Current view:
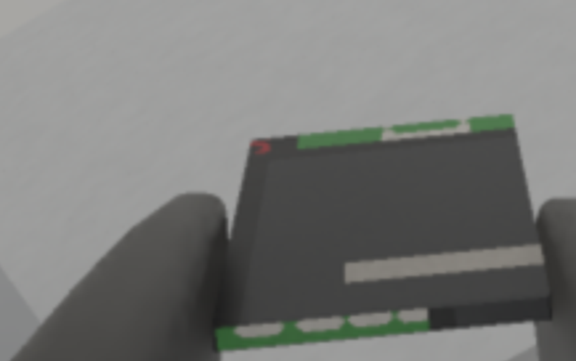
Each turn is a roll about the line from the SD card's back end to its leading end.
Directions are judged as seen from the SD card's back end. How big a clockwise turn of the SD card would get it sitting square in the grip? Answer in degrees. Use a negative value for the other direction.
7
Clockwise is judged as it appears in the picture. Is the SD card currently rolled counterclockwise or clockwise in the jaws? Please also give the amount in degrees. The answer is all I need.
7 degrees counterclockwise
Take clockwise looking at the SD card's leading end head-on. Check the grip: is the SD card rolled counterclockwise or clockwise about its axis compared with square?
Clockwise
